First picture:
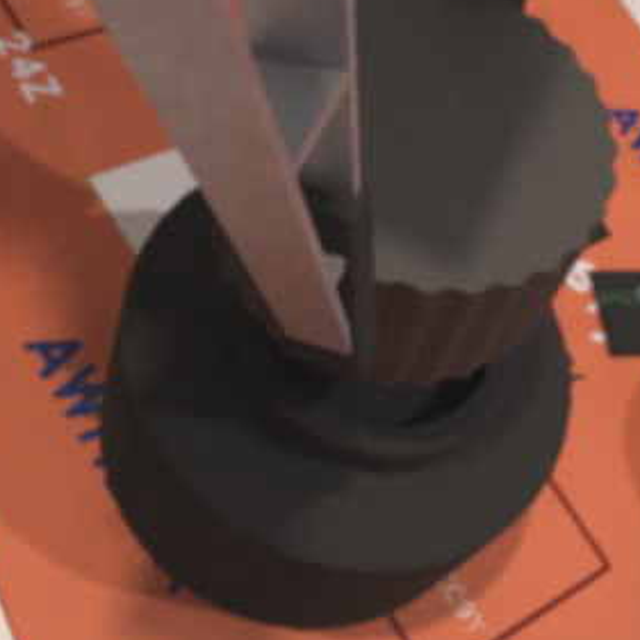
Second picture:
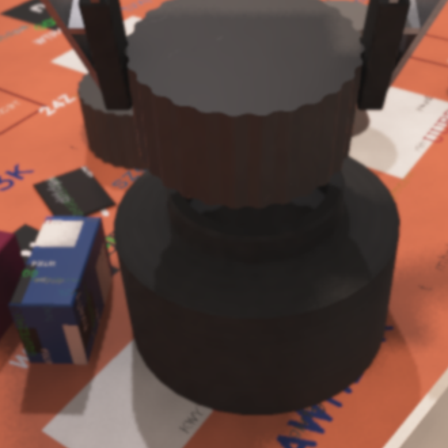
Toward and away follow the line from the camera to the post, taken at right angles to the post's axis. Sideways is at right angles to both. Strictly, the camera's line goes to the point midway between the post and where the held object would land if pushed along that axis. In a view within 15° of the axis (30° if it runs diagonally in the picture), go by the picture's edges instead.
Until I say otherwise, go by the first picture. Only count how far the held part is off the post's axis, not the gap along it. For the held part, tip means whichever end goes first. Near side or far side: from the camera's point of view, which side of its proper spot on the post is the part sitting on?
Far side
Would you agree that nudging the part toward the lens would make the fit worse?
No
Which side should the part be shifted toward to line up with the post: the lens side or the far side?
the lens side
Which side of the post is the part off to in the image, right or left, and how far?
Left, 6 mm
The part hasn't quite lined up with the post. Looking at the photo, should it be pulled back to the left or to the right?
It should be pulled back to the right.
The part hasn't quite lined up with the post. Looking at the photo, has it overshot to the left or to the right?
It has overshot to the left.
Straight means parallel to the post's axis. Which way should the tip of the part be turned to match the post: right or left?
Left
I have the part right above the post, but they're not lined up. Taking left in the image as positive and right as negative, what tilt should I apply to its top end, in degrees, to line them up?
-6°
